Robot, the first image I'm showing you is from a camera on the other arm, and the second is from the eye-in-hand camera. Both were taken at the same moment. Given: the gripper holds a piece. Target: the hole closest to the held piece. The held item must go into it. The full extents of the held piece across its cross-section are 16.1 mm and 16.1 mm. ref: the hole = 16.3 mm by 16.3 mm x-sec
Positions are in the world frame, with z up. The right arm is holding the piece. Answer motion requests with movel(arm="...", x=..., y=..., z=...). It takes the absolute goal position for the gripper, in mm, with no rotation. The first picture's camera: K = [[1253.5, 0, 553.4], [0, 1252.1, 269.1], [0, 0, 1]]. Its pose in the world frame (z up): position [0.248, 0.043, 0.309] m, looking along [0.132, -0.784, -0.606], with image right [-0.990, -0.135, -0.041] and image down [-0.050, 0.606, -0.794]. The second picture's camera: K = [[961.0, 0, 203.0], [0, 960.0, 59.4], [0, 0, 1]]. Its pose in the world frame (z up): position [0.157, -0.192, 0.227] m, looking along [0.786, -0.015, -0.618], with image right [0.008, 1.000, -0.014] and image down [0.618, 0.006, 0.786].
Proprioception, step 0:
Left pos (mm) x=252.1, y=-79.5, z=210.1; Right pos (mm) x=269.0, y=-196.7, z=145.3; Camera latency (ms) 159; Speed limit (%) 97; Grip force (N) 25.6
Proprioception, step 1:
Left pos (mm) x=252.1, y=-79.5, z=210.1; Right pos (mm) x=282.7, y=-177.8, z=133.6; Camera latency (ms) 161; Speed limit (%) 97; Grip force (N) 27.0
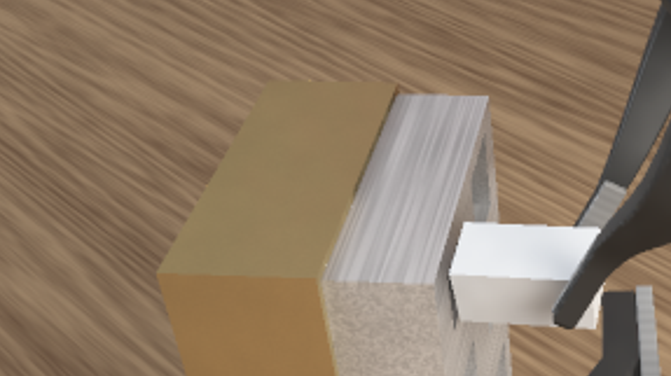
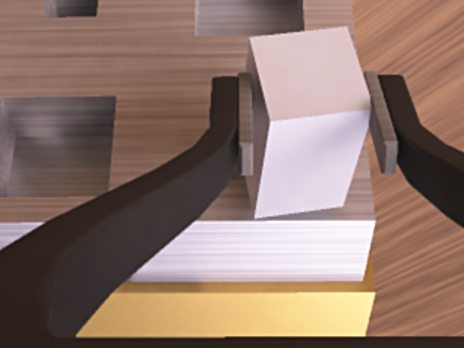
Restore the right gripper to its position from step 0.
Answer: movel(arm="right", x=269.0, y=-196.7, z=145.3)
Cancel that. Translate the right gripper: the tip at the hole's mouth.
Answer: movel(arm="right", x=286.0, y=-184.3, z=125.0)
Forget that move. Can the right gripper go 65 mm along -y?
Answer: movel(arm="right", x=282.7, y=-242.8, z=133.6)
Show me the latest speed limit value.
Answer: 97%
